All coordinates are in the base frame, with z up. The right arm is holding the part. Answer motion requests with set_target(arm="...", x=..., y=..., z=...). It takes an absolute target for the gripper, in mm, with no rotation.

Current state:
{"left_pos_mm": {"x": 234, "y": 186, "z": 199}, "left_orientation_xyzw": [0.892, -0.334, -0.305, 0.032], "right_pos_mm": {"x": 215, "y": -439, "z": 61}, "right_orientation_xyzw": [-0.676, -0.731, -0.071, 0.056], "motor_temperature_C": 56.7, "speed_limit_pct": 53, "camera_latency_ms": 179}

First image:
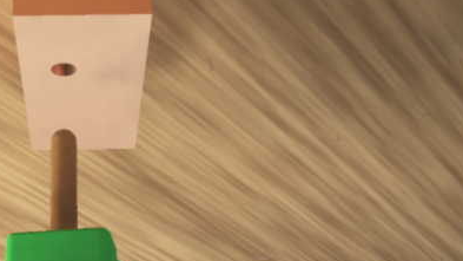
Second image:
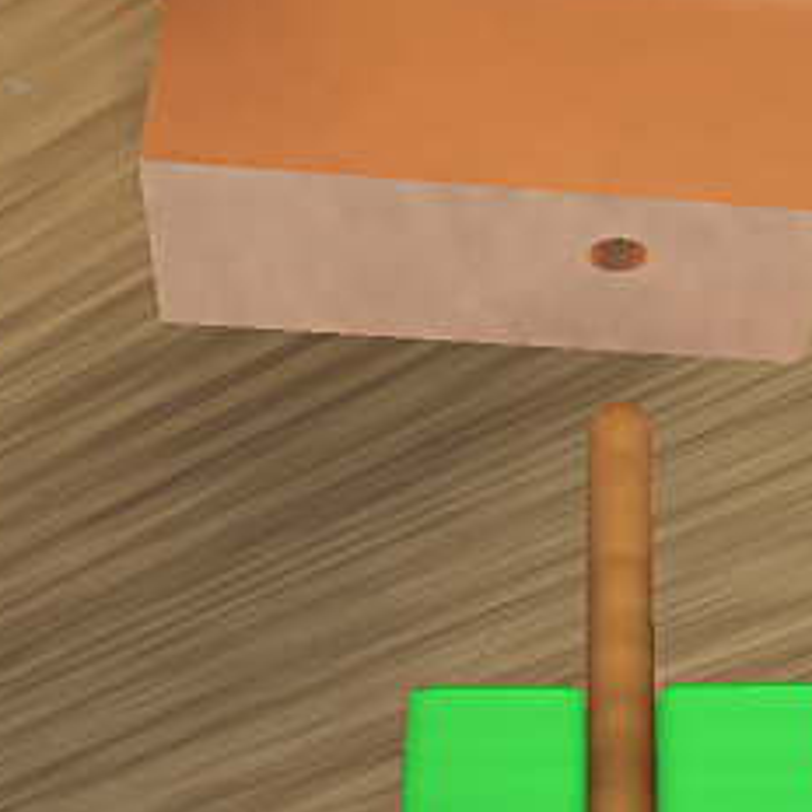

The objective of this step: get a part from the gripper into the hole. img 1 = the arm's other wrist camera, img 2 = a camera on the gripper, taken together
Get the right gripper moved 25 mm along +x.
set_target(arm="right", x=240, y=-439, z=61)
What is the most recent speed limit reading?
53%
